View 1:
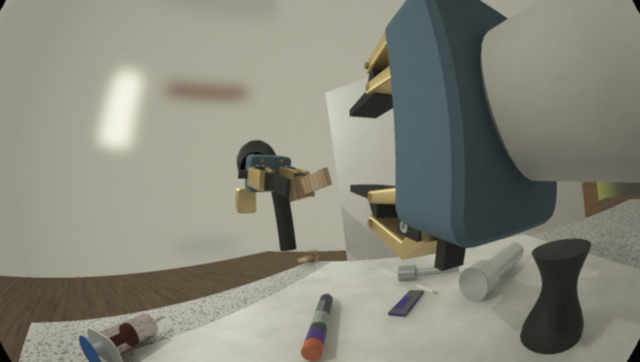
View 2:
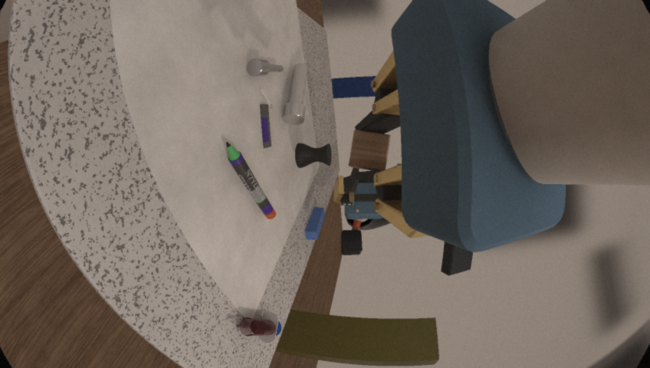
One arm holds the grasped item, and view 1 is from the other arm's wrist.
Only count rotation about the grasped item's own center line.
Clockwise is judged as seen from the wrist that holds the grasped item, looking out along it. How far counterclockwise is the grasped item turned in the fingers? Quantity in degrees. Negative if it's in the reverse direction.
-10
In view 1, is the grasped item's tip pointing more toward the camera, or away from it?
toward
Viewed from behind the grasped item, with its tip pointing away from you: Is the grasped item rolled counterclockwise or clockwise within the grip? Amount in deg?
clockwise, 10°
